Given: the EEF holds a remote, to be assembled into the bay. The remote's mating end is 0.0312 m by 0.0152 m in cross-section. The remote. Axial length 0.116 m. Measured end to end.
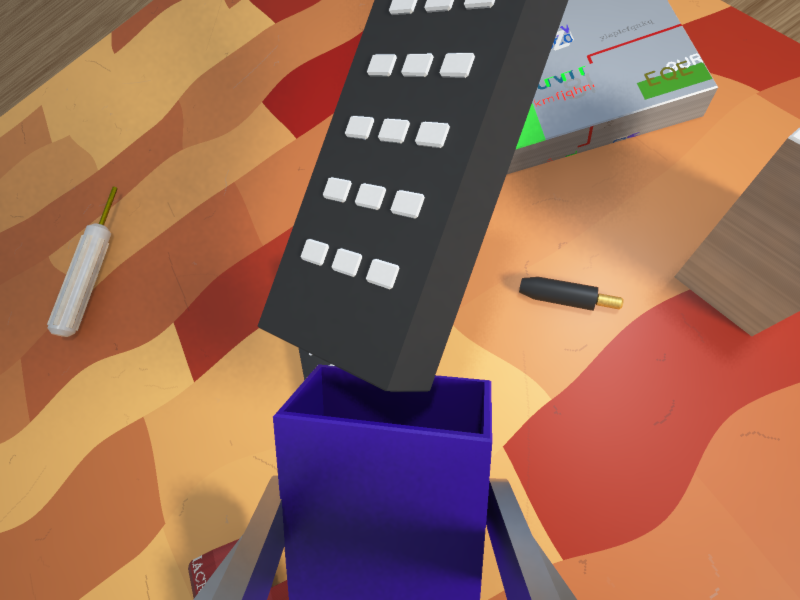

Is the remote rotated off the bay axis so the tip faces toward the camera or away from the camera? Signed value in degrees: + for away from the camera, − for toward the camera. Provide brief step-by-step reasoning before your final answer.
If it were straight, the remote would be seen about 66° from end-on
It's seen about 81° from end-on
Its tail end leans 81 - 66 = 15° away from the camera, so its tip points toward the camera
Answer: -15

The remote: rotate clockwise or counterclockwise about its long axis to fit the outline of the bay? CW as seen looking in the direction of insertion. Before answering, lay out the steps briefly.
Across its tip, its midline runs from [285, 332] to [409, 392]
Matched to the bay, that would run from [266, 330] to [420, 389]
So it's rolled about 23° clockwise
Answer: Counterclockwise

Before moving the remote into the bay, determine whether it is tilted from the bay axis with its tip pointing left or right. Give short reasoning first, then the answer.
Tip at [341, 359]
50 mm back along its center line: [431, 107]
If it were straight, that would be at [330, 59]
The difference has a component of 103.4 px right
At about 5.87 px/mm, that's 103.4 / 5.87 = 17.6 mm
Its tail end leans asin(17.6 / 50) = 21° that way, so its tip points left
Answer: Left

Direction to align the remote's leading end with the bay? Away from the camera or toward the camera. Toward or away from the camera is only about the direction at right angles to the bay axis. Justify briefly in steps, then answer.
Tip at [341, 359], bay at [390, 395]
Gap along the axis ≈ 6.5 mm
Pushed straight in, it lands at [342, 390]
Its miss has a component of 6.8 px away from the camera
Scale that way ≈ 2.61 px/mm
Offset = 6.8 / 2.61 = 2.6 mm
Answer: Toward
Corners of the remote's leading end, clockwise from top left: [256, 327], [310, 336], [429, 392], [386, 391]
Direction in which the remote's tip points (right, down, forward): [-0.34, 0.94, -0.01]
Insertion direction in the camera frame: [-0.01, 0.96, 0.29]
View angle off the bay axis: 61°
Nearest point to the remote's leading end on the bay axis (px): [390, 363]
